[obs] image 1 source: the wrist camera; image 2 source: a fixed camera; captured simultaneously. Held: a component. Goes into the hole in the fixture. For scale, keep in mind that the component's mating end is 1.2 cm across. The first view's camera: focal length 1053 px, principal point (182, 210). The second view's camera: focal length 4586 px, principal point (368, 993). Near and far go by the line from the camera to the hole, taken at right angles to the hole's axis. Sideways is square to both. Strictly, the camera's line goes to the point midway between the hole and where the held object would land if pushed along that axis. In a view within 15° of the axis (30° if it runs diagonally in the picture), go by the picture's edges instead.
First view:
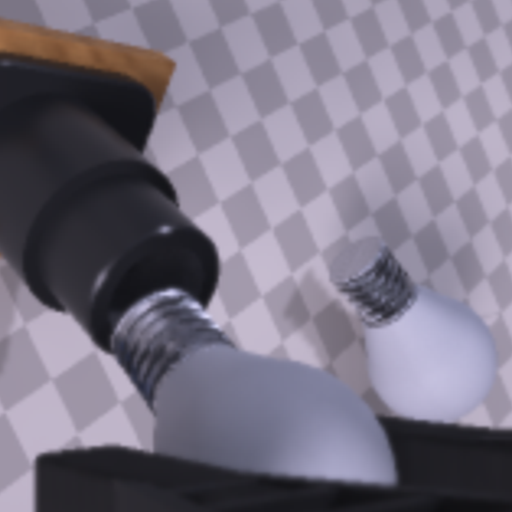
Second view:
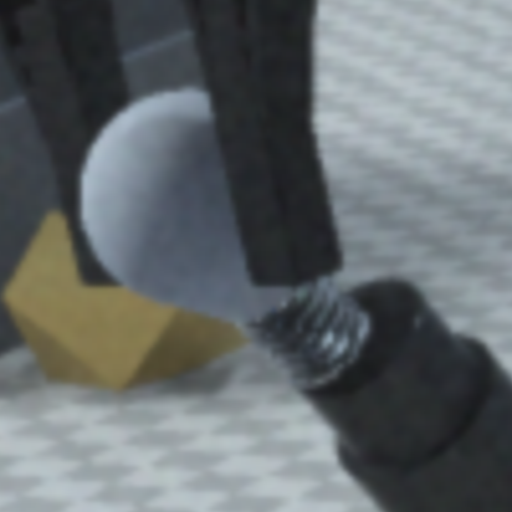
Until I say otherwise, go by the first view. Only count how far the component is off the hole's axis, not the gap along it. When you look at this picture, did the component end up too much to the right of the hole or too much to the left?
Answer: left
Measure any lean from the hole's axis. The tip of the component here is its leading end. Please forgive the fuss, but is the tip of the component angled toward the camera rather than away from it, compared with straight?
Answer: No
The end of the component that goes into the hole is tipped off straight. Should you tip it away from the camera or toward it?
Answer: toward
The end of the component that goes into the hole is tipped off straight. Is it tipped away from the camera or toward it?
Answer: away
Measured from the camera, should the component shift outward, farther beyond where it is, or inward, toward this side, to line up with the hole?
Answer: Inward
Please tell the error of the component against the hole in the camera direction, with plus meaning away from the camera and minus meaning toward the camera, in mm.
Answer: +2.3 mm
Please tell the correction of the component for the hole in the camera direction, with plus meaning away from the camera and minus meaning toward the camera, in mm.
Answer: -2.3 mm
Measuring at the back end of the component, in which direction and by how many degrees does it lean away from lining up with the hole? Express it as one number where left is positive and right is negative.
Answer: +4°
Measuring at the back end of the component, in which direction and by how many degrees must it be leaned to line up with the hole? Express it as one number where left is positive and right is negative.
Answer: -4°
